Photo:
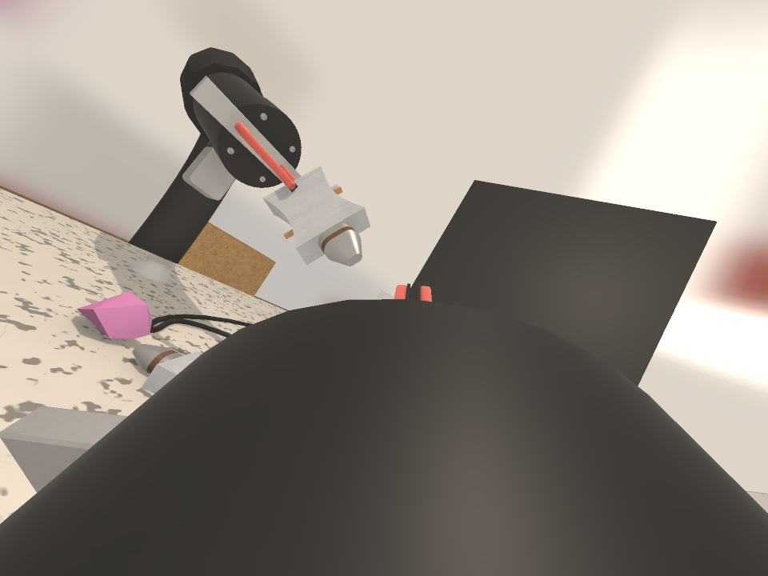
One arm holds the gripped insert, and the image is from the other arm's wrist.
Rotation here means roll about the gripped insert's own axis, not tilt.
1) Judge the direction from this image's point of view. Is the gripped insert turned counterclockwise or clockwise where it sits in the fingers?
Clockwise
